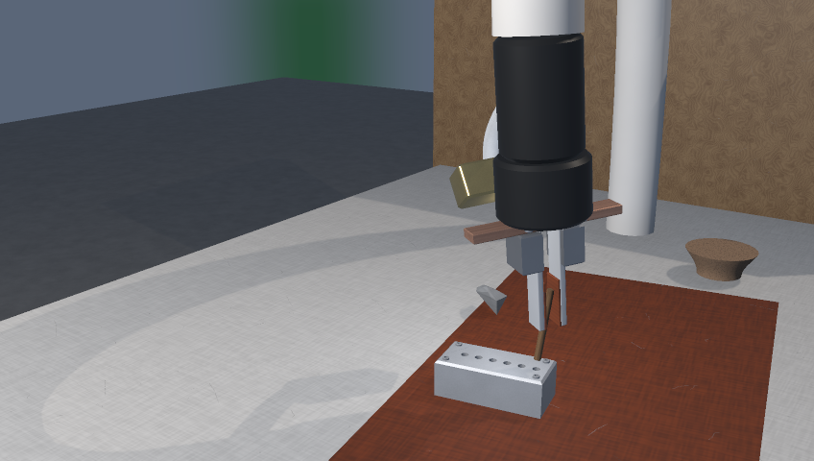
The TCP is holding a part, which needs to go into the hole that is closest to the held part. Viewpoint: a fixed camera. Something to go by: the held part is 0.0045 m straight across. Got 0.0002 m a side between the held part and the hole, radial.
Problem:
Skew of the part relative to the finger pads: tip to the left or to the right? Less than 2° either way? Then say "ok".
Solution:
Left

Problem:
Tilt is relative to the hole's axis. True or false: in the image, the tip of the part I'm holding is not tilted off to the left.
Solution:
False
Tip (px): [537, 359]
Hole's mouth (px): [536, 368]
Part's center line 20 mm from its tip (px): [543, 329]
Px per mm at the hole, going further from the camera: 0.7
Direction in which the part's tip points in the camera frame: [-0.13, 0.95, 0.27]
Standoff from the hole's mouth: 0.7 cm
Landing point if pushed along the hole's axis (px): [536, 369]
